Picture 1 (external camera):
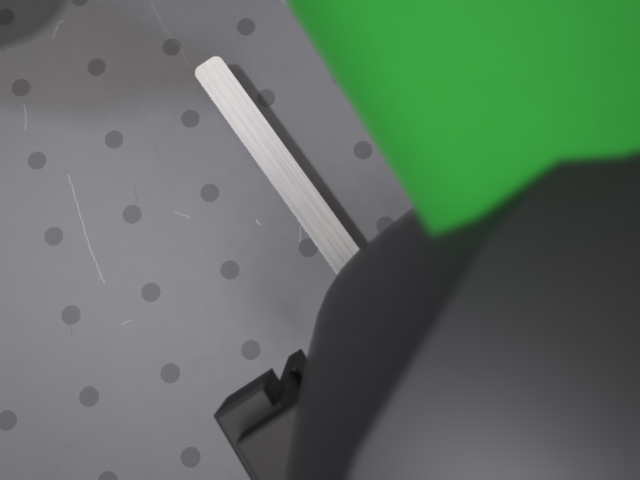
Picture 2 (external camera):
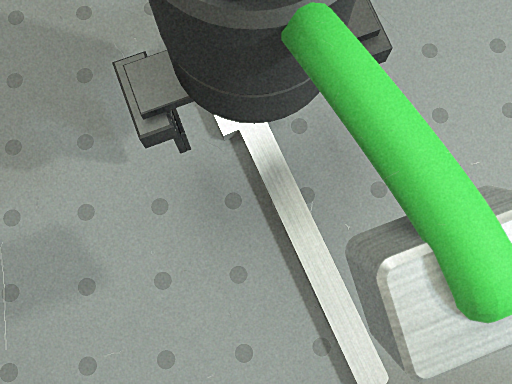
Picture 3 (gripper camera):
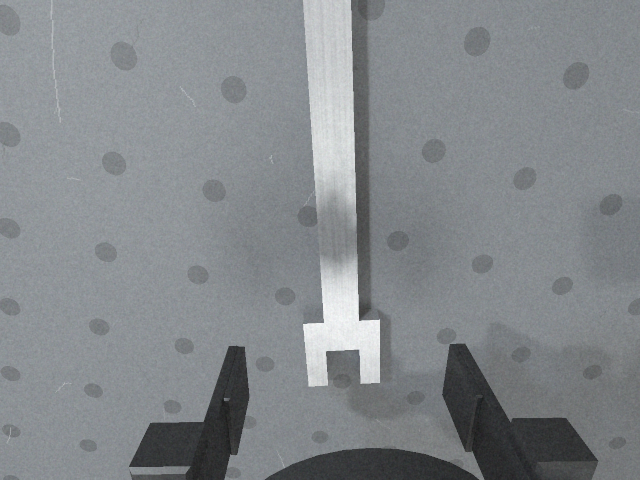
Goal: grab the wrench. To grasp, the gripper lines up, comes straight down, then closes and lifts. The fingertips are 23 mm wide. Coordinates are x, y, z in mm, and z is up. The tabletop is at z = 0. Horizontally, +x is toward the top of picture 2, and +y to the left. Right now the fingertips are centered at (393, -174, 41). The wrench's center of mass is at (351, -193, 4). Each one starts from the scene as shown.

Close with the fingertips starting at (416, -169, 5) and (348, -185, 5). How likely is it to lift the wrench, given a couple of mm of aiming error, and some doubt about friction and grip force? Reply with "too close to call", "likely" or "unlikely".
unlikely

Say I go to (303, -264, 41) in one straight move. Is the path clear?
Yes.

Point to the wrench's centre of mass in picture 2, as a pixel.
(289, 205)

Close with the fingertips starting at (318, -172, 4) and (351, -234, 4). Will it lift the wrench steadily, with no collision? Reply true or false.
true

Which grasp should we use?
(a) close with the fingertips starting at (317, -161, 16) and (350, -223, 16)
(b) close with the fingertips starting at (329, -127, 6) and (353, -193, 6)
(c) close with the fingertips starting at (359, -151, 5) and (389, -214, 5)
(c)

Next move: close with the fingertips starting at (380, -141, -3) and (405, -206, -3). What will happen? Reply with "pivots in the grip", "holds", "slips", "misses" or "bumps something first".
bumps something first
